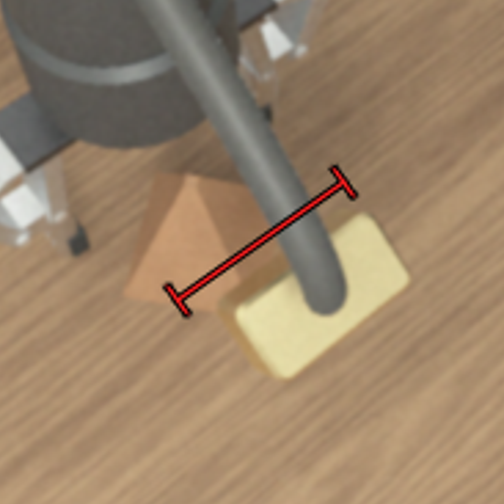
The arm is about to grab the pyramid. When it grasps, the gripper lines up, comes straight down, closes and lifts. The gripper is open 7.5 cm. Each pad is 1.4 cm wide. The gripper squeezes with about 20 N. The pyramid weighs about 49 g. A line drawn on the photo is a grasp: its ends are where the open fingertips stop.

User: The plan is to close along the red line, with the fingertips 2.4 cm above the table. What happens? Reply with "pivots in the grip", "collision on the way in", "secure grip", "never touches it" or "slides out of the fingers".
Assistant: slides out of the fingers
